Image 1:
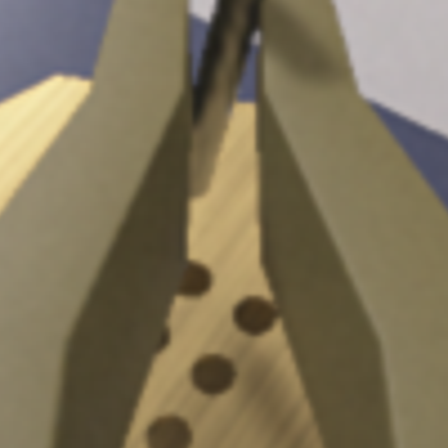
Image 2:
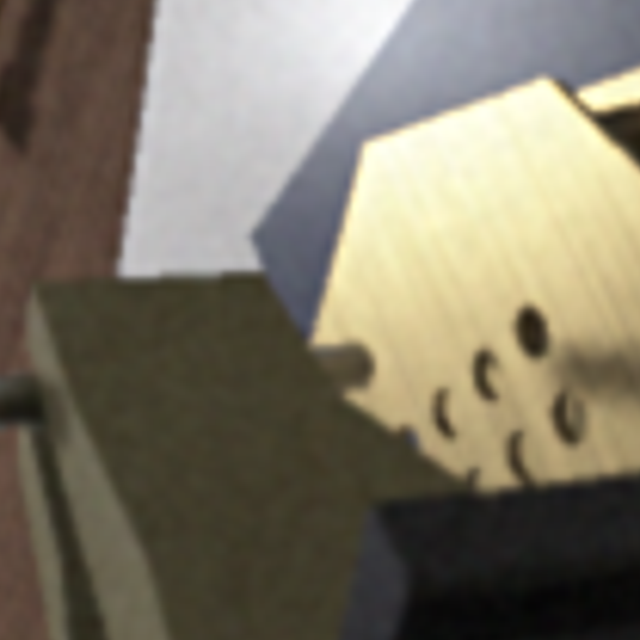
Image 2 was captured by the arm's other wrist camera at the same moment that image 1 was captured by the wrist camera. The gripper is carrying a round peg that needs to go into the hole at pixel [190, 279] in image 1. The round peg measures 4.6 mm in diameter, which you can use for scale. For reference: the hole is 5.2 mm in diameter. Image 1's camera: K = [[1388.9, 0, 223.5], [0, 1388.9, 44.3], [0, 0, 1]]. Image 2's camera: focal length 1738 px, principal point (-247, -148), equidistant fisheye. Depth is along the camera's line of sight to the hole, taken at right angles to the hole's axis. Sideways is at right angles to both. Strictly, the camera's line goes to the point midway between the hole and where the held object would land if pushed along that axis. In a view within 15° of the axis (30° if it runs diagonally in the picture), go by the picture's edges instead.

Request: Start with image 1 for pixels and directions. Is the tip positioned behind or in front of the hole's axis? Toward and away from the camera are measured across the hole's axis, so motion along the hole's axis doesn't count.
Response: Behind
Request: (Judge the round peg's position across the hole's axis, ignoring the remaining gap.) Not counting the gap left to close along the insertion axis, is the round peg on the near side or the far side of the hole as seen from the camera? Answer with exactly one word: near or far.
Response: far
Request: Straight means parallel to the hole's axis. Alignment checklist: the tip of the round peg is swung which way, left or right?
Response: left
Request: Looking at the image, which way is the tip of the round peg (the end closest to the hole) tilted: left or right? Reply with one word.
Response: left
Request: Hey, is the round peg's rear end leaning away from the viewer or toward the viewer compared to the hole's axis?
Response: Toward
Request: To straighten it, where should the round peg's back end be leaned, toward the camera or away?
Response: It should be leaned away from the camera.
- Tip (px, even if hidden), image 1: (189, 184)
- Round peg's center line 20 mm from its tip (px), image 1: (217, 83)
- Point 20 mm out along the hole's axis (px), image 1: (188, 179)
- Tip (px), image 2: (363, 365)
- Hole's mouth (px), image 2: (488, 375)
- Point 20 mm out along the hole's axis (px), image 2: (307, 421)
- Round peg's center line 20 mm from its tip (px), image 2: (187, 385)
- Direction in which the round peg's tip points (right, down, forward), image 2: [0.94, 0.06, 0.33]
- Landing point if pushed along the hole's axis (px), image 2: (451, 343)
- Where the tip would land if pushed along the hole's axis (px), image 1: (190, 234)
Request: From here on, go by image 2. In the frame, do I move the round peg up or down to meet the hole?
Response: down
